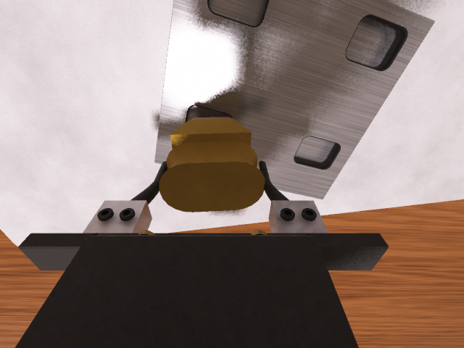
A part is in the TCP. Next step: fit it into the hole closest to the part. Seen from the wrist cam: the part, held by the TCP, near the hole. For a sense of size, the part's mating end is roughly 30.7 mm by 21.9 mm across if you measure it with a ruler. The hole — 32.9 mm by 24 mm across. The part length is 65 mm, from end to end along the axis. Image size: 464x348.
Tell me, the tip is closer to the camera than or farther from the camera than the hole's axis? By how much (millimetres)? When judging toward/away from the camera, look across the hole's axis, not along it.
farther, 1 mm
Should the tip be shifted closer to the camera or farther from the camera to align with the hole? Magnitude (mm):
closer, 1 mm
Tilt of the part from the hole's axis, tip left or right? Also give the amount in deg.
left, 3 degrees
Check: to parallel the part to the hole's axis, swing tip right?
yes
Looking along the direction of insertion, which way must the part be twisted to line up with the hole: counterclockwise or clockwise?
clockwise
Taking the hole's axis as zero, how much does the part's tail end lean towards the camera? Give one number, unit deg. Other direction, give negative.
-4
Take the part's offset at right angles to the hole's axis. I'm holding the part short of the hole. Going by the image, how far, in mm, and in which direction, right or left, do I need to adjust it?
3 mm, left
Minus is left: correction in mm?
-3 mm
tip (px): (212, 130)
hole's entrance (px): (208, 125)
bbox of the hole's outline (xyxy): [183, 104, 233, 144]
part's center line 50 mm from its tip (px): (212, 170)
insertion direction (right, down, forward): [-0.03, -0.50, 0.87]
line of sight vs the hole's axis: 19 degrees
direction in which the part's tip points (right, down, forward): [-0.07, -0.56, 0.82]
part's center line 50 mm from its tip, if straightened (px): (208, 164)
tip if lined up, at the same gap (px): (207, 128)
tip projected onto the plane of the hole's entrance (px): (212, 127)
